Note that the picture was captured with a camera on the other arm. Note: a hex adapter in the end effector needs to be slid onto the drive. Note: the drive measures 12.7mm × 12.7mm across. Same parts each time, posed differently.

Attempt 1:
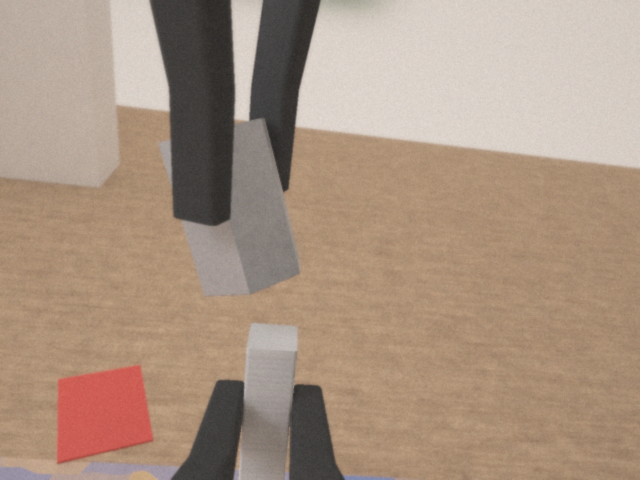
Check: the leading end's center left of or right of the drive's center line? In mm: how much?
Left, 5.9 mm

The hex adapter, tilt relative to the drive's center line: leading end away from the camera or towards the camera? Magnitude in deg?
Towards, 8°

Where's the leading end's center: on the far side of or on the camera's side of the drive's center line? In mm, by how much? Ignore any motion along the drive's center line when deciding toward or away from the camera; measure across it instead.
Far side, 5.2 mm

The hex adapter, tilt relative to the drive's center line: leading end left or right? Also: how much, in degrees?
Right, 18°
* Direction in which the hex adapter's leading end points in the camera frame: [0.23, 0.95, 0.23]

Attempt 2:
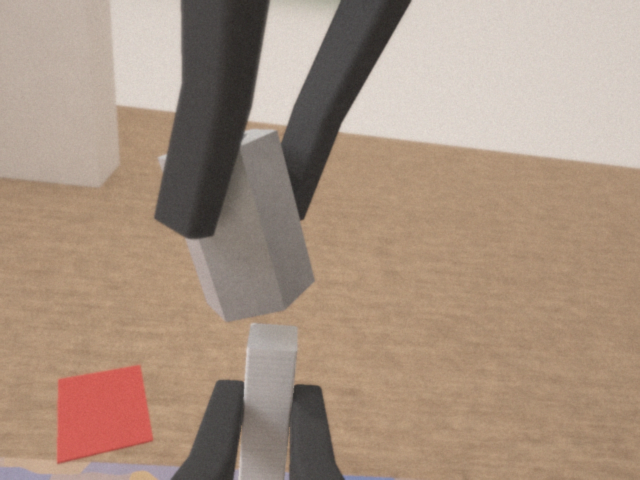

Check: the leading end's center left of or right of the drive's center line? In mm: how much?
Left, 4.0 mm

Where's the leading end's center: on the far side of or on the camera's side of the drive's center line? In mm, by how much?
Camera's side, 0.3 mm

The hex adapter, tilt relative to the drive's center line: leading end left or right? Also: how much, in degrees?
Right, 19°
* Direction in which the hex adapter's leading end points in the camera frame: [0.22, 0.91, 0.34]

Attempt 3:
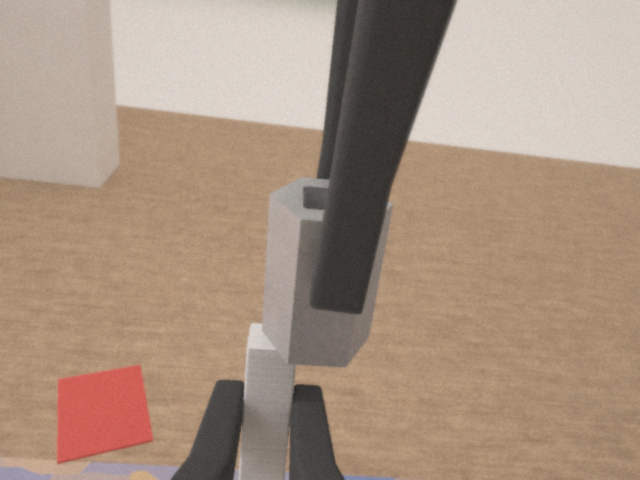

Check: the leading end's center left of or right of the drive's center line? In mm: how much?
Right, 10.9 mm

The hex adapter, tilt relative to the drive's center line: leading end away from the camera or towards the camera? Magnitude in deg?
Away, 8°

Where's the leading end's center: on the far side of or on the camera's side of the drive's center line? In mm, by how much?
Camera's side, 0.2 mm

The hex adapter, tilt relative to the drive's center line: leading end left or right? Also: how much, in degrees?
0°
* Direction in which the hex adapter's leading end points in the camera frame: [-0.10, 0.88, 0.46]

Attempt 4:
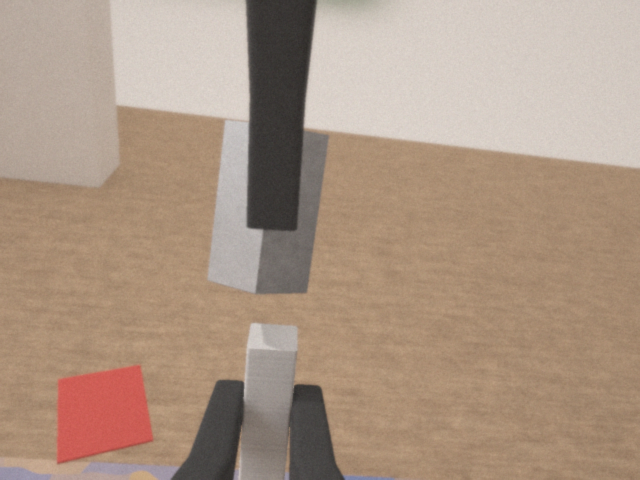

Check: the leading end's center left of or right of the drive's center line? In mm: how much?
Left, 4.6 mm

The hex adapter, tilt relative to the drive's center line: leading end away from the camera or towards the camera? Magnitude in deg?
Towards, 11°

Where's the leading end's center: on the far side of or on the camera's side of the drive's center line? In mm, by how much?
Far side, 3.0 mm

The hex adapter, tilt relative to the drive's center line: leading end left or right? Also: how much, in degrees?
Left, 3°
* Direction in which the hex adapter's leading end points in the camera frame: [-0.14, 0.98, 0.14]

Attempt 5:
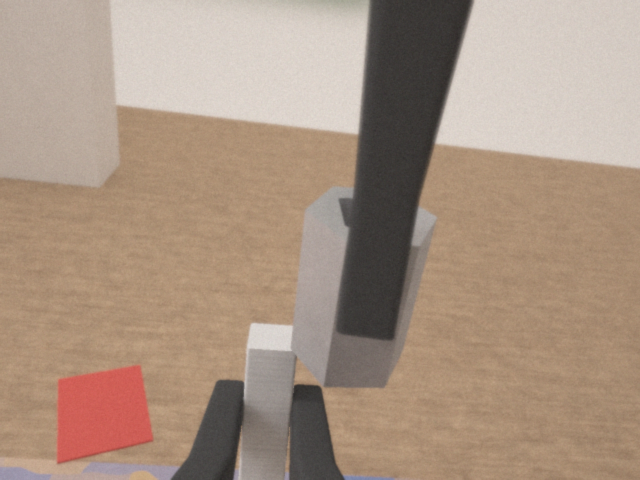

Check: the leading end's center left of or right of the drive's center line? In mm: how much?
Right, 19.0 mm

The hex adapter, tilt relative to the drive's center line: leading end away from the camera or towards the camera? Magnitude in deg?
Away, 11°

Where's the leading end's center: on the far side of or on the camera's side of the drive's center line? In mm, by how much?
Camera's side, 7.0 mm
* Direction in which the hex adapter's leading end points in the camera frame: [-0.11, 0.85, 0.51]
